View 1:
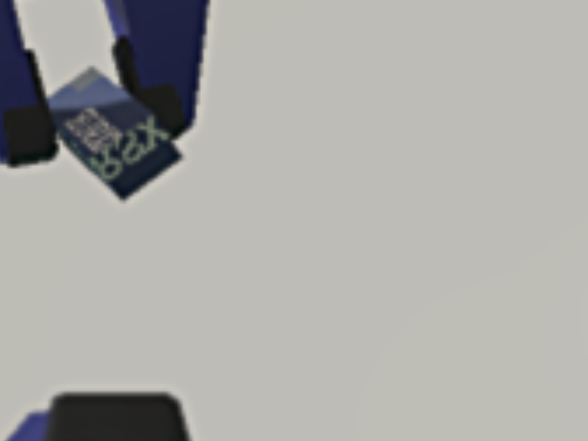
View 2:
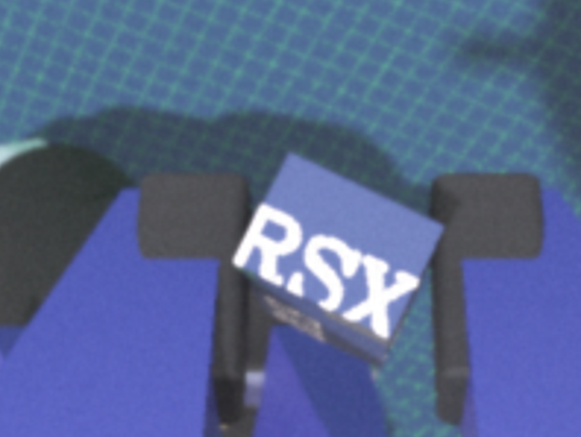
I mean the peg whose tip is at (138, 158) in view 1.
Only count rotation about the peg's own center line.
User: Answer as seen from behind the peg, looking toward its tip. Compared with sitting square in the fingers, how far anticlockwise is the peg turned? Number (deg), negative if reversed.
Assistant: -26
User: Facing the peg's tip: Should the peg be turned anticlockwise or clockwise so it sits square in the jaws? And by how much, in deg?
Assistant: 26 degrees clockwise
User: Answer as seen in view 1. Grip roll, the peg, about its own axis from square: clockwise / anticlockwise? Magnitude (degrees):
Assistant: 26 degrees anticlockwise
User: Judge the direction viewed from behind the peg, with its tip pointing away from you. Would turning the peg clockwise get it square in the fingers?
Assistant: no
